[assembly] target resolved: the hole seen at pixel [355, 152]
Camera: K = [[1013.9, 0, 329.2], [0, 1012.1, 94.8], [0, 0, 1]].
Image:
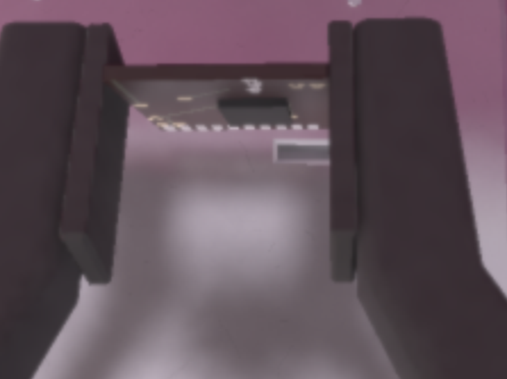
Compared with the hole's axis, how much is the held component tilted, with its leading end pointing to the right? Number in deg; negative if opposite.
4
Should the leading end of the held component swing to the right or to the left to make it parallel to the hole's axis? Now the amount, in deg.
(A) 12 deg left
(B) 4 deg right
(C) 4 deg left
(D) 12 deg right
C
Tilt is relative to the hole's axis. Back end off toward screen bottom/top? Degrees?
Toward screen bottom, 2°
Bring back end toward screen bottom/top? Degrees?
Toward screen top, 2°
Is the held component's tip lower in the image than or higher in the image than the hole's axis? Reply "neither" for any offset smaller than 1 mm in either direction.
higher
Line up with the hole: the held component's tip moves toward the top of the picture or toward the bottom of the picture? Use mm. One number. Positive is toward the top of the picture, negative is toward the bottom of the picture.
-1.5
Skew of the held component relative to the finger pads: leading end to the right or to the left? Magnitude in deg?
0 deg
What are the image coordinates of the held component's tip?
(245, 123)
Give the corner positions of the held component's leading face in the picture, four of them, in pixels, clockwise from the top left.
(162, 118), (328, 116), (328, 129), (161, 130)
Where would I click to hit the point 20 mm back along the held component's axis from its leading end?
(230, 97)
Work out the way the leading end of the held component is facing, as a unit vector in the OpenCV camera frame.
[0.00, 0.17, 0.98]
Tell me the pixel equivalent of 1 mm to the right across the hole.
7.1
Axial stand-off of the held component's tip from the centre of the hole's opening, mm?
Unclear when looking along the axis: probably 1 to 16 mm. A side view would settle it.
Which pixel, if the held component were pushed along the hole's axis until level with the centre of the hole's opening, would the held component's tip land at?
(246, 140)
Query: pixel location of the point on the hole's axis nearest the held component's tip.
(364, 136)
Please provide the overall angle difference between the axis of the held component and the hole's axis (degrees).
5
